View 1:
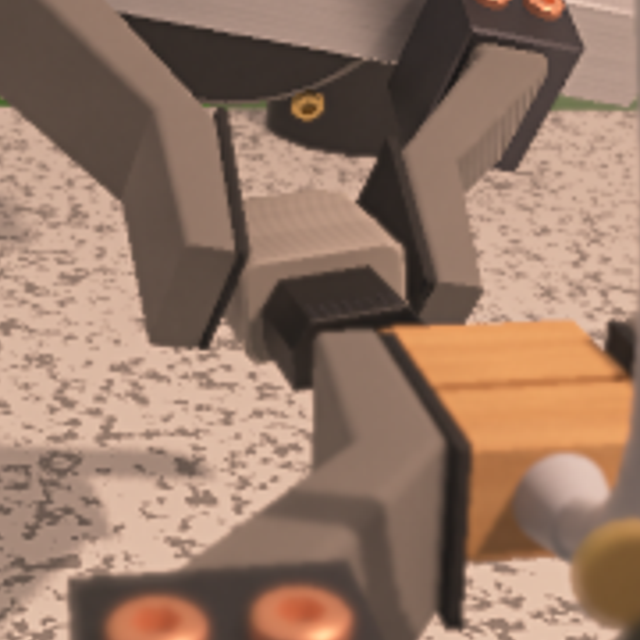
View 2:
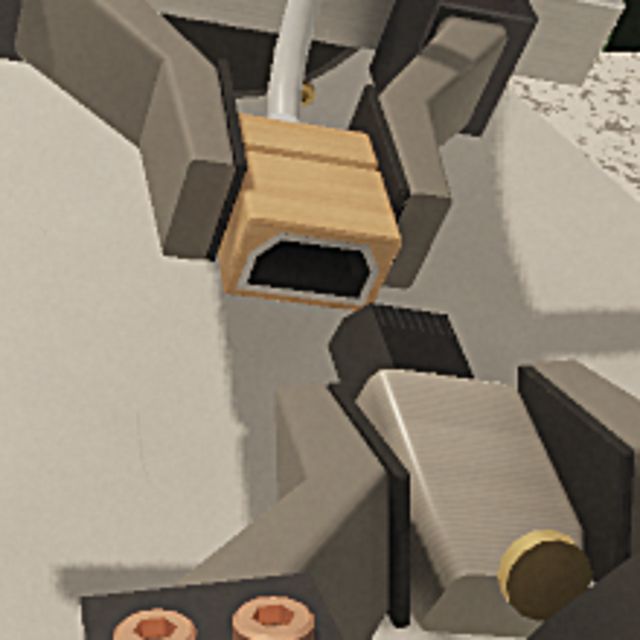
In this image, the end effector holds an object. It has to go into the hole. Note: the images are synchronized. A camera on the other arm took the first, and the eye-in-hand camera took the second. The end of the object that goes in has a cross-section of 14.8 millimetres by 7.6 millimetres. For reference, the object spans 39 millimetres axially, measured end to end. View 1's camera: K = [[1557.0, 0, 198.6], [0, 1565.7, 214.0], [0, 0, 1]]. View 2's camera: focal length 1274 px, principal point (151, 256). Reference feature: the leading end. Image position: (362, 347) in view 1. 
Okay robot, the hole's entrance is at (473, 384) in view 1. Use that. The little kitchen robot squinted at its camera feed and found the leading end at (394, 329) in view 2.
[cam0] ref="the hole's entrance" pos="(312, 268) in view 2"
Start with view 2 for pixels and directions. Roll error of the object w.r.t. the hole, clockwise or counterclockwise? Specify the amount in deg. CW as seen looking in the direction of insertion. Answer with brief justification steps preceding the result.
Across its leading end, its midline runs from (339, 321) to (448, 337)
Matched to the hole, that would run from (337, 325) to (450, 333)
So it's rolled about 5° clockwise
Final answer: 5° clockwise
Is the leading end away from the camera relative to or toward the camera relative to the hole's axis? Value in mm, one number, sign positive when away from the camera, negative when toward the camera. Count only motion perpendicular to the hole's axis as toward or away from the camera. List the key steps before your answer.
View 2: leading end at (394, 329), hole at (312, 268)
View 1: leading end at (362, 347), hole at (473, 384)
Let g be the gap along the axis, d the offset away from view 2's camera, and s the offset to the right in view 2
s ≈ 7.8 mm
In view 2 it looks 9.3 mm out along the axis: 0.68 g + 0.73 d - 0.03 s = 9.3
In view 1 it looks -6.8 mm across the axis (right is positive): -0.91 d - 0.4 s = -6.8
Solving: g = 9.7 mm, d = 4.0 mm
Final answer: 4.0
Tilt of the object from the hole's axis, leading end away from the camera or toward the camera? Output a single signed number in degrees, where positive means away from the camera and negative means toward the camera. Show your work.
If it were straight, the object would be seen about 47° from end-on
It's seen about 49° from end-on
Its back end leans 49 - 47 = 2° away from the camera, so its leading end points toward the camera
Final answer: -2
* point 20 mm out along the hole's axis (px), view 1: (418, 312)
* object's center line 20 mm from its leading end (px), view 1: (308, 282)
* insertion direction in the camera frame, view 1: [0.13, 0.29, -0.95]
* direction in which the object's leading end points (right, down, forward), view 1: [0.21, 0.29, -0.93]
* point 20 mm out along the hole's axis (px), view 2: (339, 386)
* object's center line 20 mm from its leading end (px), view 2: (445, 459)
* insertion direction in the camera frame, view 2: [-0.06, -0.66, 0.75]
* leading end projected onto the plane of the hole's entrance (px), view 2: (379, 275)
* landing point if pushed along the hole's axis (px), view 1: (385, 385)
